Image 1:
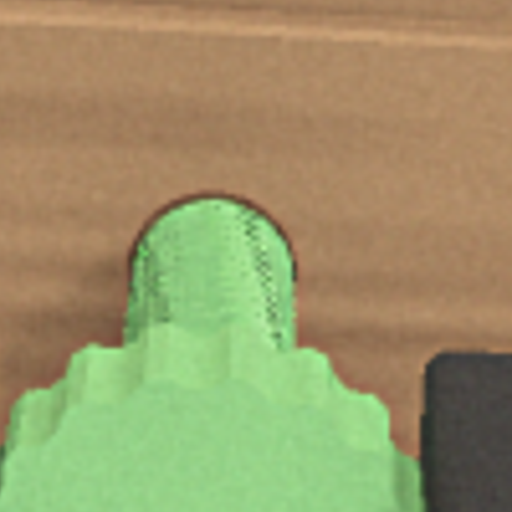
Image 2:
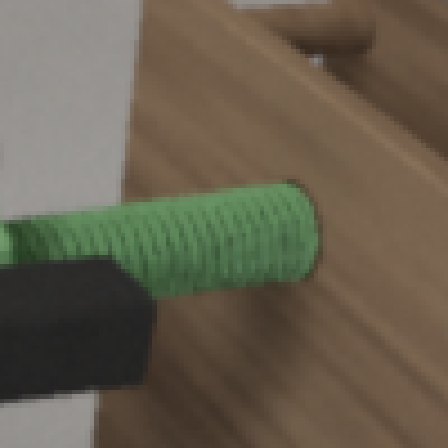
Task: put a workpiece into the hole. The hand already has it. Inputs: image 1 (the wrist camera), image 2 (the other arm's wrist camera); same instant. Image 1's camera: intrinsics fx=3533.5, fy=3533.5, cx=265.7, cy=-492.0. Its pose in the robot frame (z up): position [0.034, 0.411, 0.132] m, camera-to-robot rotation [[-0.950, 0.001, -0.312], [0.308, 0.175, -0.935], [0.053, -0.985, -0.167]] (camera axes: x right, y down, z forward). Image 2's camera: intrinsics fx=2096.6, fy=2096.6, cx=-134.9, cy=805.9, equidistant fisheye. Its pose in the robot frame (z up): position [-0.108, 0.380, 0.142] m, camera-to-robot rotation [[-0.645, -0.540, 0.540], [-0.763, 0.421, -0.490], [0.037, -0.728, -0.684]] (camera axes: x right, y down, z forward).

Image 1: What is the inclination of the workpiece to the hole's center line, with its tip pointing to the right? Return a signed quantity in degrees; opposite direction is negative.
0

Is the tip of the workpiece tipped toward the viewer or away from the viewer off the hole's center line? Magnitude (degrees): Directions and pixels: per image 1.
0°

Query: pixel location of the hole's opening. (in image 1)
(211, 272)

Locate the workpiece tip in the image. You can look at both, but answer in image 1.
(212, 273)

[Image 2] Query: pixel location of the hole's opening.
(294, 230)

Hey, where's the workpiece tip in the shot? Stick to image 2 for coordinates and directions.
(293, 230)

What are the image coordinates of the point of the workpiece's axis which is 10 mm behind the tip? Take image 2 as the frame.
(186, 245)

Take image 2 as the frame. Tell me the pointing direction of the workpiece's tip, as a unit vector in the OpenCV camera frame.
[0.93, -0.23, 0.30]

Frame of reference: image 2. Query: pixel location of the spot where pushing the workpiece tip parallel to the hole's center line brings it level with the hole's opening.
(294, 230)

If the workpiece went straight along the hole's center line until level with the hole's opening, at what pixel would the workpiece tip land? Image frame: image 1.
(212, 272)
